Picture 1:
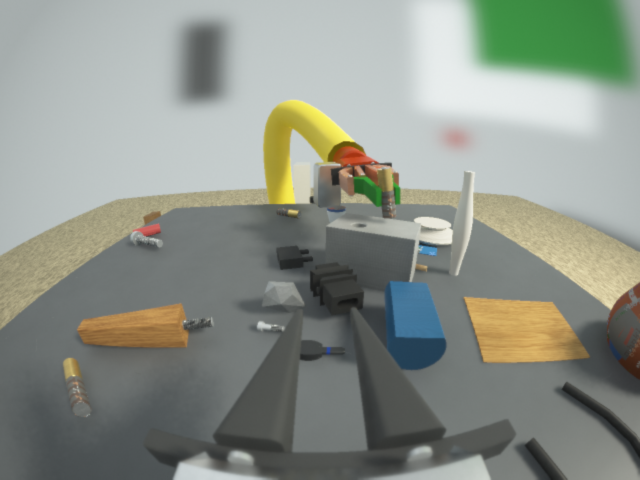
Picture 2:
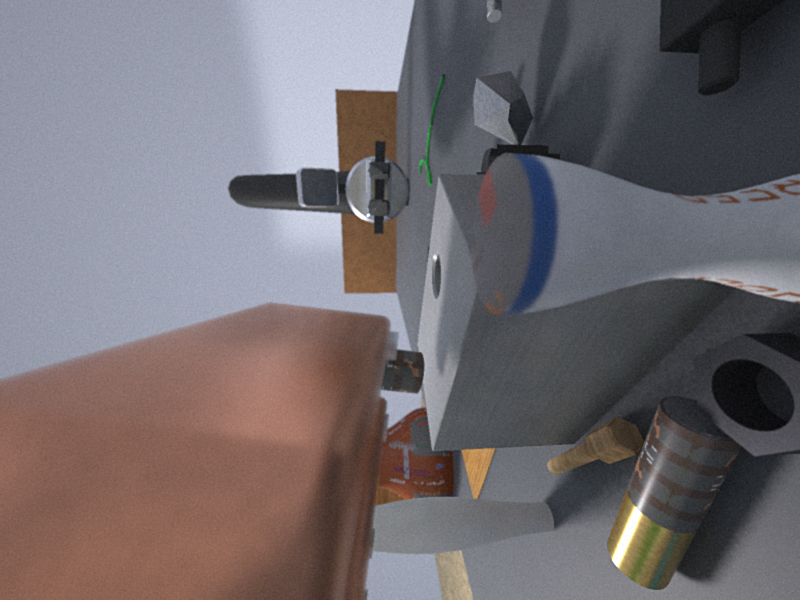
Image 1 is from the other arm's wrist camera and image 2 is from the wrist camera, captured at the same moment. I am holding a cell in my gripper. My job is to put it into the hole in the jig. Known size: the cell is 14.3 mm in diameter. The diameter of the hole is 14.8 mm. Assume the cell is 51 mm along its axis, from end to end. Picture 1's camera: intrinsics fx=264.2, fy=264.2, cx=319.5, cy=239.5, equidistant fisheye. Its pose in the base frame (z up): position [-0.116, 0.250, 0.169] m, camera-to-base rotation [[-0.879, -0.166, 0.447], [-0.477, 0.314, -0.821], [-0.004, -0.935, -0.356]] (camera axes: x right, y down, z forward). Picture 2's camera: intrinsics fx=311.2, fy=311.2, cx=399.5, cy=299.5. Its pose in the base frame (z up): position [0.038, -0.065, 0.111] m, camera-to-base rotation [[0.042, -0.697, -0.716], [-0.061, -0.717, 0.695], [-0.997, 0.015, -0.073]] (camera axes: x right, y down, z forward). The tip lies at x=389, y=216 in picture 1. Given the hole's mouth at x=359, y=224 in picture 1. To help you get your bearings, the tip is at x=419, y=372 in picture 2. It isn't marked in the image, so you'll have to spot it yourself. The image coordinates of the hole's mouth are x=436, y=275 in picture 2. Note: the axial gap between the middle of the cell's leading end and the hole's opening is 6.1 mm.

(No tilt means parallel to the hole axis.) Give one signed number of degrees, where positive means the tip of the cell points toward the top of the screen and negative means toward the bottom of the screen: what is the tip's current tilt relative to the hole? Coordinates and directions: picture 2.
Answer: -9

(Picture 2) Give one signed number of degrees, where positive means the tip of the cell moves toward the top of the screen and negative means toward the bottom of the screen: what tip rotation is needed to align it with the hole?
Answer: 9

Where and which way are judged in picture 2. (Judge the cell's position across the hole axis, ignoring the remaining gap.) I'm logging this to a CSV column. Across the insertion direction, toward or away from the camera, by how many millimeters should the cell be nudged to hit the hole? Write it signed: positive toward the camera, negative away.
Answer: 4

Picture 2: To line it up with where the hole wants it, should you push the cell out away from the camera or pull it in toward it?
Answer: Pull in

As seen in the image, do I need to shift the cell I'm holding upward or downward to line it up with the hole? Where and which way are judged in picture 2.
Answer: upward

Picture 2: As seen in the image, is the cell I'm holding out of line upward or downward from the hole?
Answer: downward

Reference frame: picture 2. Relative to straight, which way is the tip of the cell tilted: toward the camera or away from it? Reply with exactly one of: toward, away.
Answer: away
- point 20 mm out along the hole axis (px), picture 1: x=359, y=205
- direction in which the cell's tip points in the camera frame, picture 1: [0.18, 0.93, 0.33]
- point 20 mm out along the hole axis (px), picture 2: x=378, y=275
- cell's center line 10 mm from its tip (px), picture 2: x=391, y=369
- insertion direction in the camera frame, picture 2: [1.00, -0.01, 0.07]
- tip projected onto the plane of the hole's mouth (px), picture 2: x=436, y=372
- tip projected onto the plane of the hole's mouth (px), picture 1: x=389, y=222

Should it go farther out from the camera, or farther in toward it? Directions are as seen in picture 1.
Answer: Farther in toward the camera, 16 mm.

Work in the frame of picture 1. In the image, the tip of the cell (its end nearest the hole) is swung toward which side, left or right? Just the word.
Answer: right

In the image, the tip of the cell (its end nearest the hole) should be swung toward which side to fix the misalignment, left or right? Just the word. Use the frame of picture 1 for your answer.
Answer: left
